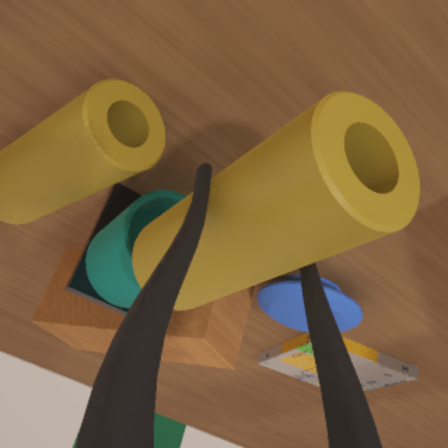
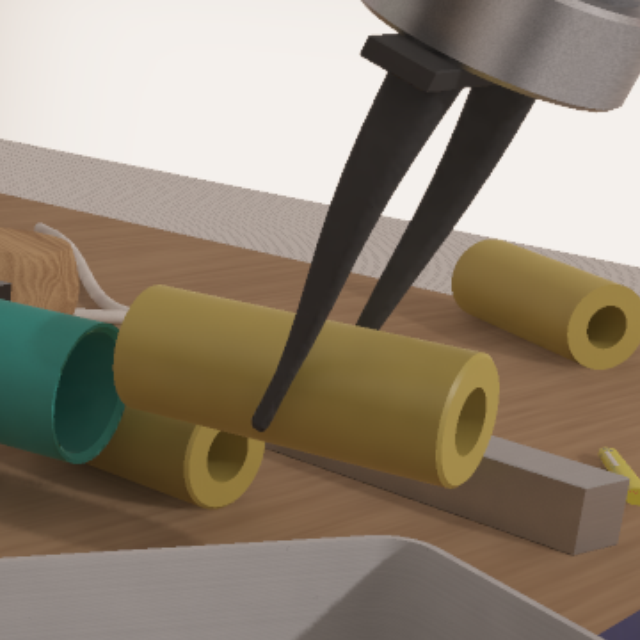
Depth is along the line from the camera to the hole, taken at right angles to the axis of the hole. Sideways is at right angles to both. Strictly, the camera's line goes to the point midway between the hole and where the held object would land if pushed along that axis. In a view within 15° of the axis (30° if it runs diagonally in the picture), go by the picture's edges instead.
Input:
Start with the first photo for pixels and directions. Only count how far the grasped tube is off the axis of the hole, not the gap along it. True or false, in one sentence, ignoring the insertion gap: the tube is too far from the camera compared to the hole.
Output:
False, it is not too far from the camera.
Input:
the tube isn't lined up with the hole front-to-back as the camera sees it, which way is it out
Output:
forward, toward the camera
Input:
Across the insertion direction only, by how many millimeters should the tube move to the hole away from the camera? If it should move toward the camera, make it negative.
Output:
+15.7 mm
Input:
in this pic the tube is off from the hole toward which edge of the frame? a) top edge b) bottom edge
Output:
b
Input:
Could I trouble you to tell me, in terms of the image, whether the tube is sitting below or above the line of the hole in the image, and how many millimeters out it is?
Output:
Below, 10.8 mm
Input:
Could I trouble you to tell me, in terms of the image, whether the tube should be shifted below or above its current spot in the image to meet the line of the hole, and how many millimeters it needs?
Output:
Above, 10.8 mm
